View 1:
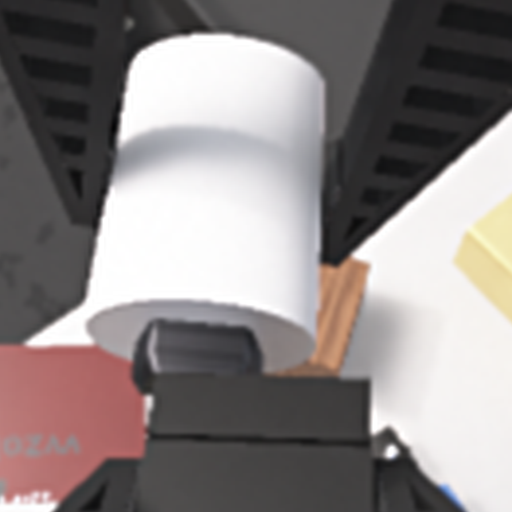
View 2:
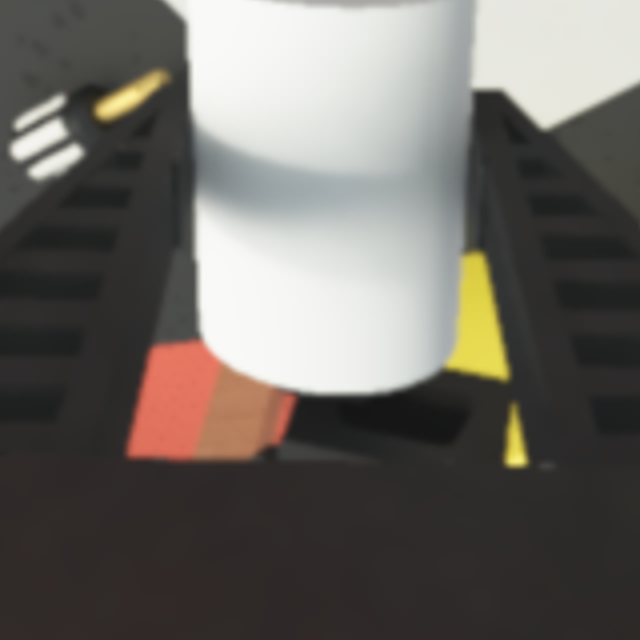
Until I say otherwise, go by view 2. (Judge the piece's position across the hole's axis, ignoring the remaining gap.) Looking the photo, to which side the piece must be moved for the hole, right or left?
Right
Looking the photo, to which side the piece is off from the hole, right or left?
Left
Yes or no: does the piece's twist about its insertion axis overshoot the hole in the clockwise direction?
No
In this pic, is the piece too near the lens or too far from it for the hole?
Too far
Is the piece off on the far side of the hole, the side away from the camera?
Yes
